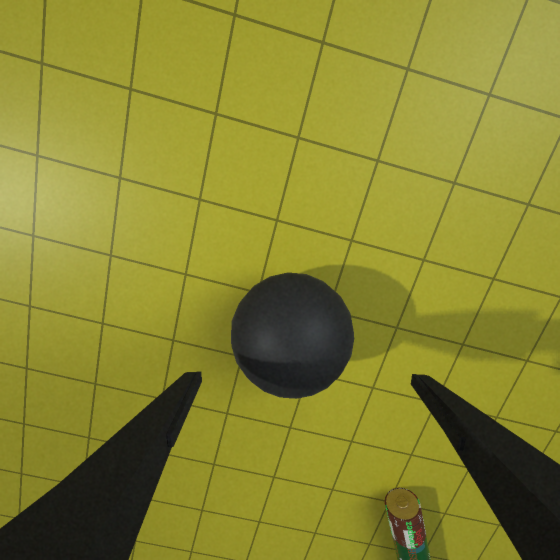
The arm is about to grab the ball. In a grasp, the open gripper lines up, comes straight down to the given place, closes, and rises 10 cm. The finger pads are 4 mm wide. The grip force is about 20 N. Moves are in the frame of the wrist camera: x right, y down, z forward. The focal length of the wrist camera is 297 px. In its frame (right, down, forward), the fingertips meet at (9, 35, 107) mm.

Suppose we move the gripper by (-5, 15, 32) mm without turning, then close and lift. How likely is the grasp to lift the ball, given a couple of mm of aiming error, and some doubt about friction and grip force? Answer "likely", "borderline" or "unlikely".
unlikely
